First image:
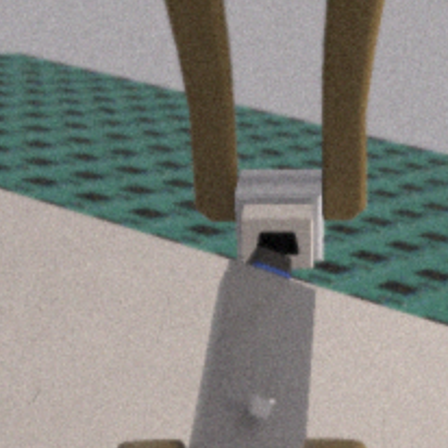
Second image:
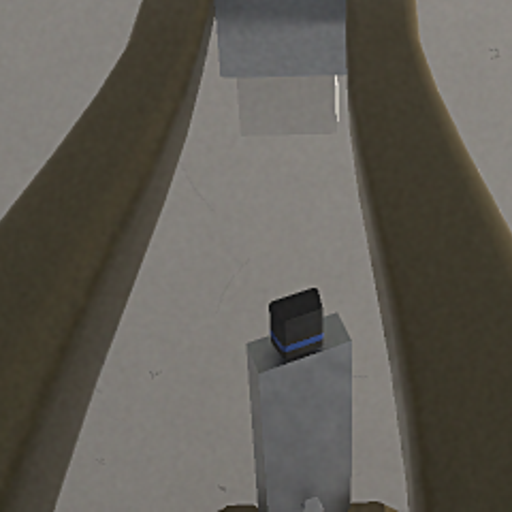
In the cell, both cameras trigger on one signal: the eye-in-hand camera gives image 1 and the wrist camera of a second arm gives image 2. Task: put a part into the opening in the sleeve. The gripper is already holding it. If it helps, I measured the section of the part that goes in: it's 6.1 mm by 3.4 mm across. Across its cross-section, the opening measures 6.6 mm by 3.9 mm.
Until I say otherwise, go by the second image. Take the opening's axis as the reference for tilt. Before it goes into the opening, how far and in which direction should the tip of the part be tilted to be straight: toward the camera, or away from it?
12° away from the camera
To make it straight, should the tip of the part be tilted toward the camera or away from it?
The tip should be tilted 12° away from the camera.
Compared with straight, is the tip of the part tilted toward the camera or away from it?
The tip is tilted 12° toward the camera.
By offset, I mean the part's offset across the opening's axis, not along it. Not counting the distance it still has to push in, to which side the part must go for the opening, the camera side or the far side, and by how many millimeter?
To the far side, 4.4 mm.
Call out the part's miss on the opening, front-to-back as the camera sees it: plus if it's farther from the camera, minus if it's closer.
-4.4 mm
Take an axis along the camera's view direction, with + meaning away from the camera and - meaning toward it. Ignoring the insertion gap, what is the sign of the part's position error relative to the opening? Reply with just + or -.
-
